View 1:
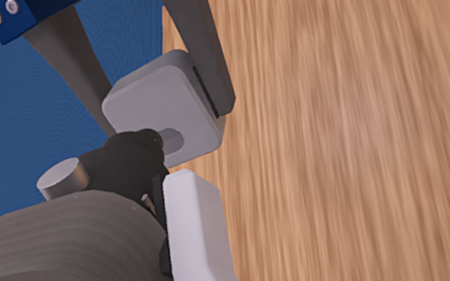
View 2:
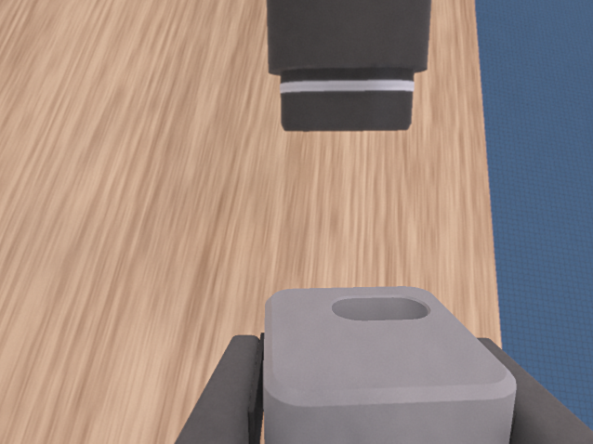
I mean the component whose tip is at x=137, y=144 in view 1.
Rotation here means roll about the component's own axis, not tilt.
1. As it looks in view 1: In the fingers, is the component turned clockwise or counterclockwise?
clockwise

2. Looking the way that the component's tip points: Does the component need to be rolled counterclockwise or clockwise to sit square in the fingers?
counterclockwise

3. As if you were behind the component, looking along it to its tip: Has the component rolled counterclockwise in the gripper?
no

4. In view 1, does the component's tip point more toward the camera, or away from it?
away
